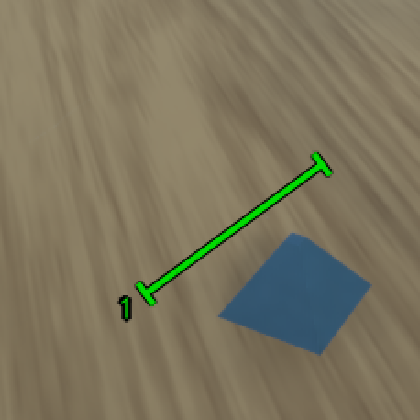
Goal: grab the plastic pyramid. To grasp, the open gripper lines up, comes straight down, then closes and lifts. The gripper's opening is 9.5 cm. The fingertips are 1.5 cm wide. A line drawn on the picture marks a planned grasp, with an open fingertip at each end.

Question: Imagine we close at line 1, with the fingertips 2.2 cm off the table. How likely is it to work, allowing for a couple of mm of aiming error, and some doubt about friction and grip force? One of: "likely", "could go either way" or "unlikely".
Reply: unlikely
